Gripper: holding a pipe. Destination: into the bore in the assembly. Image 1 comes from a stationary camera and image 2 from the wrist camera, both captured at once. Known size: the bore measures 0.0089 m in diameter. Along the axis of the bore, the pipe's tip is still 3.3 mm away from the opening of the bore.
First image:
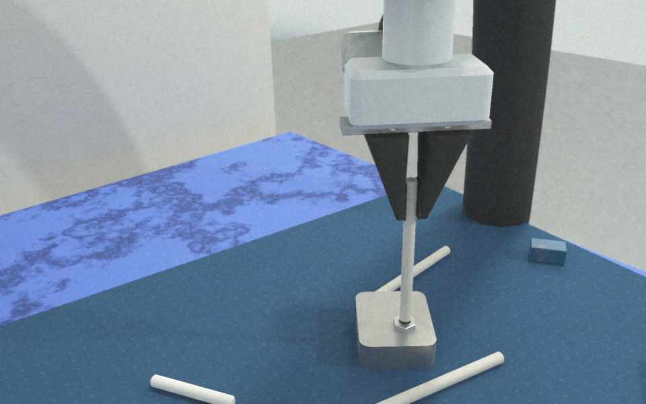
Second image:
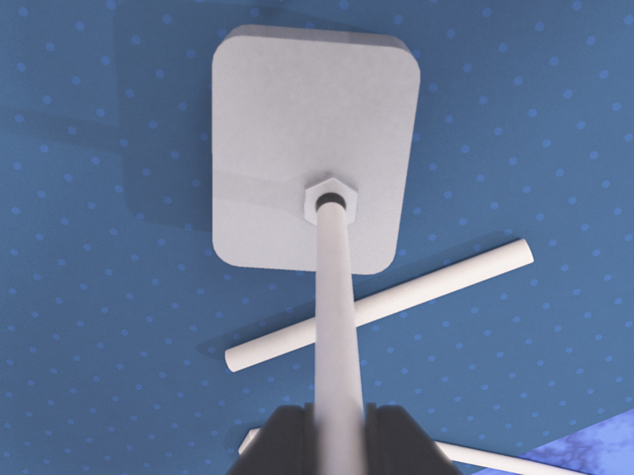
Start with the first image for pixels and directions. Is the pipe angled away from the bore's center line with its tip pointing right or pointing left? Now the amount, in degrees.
0 degrees
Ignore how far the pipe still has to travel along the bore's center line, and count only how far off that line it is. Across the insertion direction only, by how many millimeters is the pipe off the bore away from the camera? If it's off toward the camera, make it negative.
-1.3 mm
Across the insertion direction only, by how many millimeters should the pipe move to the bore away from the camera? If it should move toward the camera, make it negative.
+1.3 mm
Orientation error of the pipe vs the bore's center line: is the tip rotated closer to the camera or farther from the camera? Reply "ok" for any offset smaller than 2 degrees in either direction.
ok
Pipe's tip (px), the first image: (405, 318)
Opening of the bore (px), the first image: (404, 320)
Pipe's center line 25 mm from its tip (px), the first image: (406, 290)
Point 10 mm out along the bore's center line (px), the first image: (405, 309)
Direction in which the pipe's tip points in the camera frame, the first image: [0.02, 0.90, 0.43]
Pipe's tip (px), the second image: (331, 215)
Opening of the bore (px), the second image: (330, 206)
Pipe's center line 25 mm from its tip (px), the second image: (332, 257)
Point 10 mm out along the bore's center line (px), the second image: (331, 221)
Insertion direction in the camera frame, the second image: [0.00, -0.46, 0.89]
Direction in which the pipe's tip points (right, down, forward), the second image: [0.00, -0.46, 0.89]
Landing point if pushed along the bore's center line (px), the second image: (331, 211)
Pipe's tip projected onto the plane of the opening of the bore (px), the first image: (405, 322)
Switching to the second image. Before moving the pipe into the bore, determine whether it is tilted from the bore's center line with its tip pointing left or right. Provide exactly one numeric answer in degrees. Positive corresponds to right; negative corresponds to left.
0
